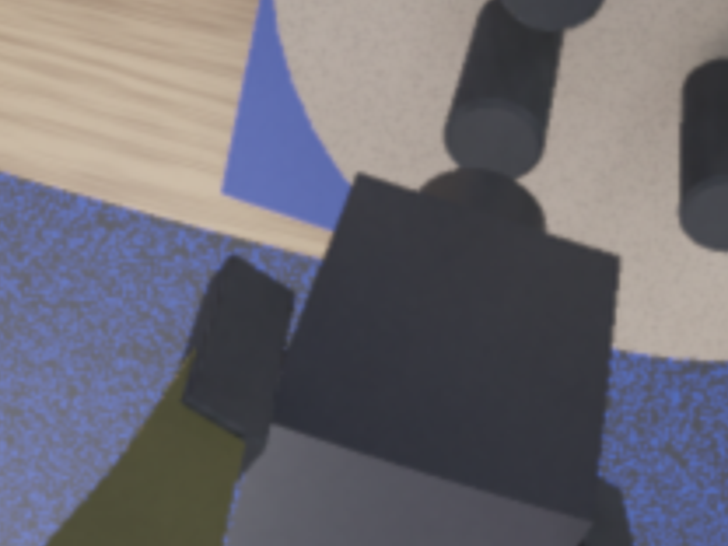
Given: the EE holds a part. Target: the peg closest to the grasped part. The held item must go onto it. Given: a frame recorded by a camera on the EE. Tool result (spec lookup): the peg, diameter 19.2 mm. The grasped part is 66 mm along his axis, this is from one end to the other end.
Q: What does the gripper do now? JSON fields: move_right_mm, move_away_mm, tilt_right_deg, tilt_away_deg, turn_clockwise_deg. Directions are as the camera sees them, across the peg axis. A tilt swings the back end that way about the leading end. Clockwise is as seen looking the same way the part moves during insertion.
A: {"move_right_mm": -0.7, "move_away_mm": -0.4, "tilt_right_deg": 0, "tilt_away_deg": 0, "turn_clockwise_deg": 0}
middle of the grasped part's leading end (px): [478, 222]
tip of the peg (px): [492, 144]
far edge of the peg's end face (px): [484, 179]
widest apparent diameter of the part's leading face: 139 px
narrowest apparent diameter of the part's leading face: 105 px
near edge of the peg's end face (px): [501, 109]
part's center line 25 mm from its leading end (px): [452, 323]
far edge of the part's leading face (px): [466, 271]
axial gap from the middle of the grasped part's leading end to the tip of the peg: 21.8 mm
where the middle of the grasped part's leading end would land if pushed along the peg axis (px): [495, 147]
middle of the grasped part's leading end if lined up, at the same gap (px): [474, 219]
